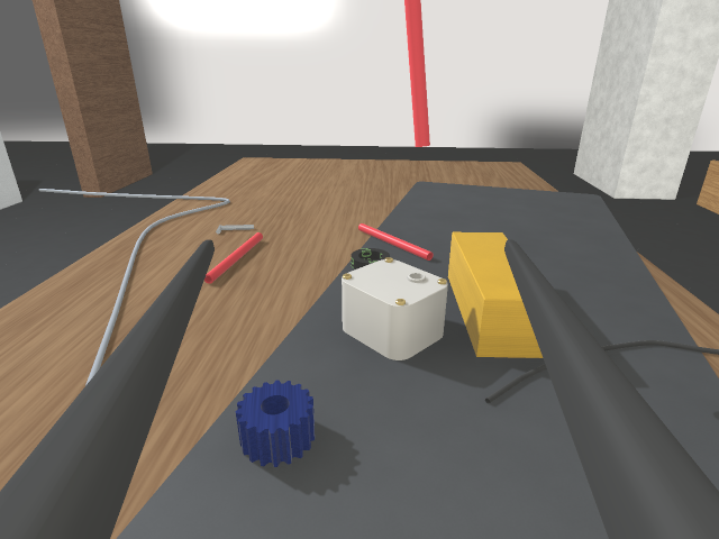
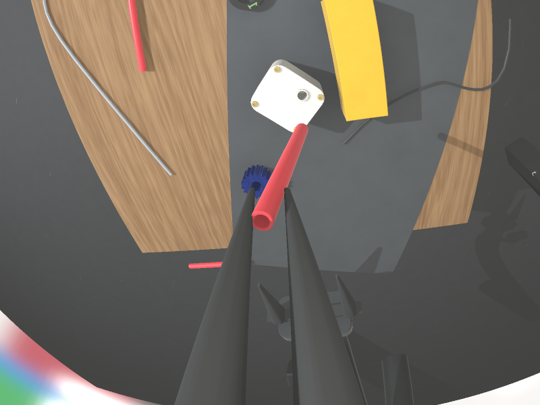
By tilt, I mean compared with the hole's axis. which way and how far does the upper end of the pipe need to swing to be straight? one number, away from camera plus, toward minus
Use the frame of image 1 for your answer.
-4.4°
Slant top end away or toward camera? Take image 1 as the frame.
toward
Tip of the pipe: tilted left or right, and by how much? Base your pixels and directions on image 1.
Right by 7.7°
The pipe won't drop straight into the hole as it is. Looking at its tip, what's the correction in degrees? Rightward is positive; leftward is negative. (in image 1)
-7.7°
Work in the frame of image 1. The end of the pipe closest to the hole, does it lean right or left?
It leans right.
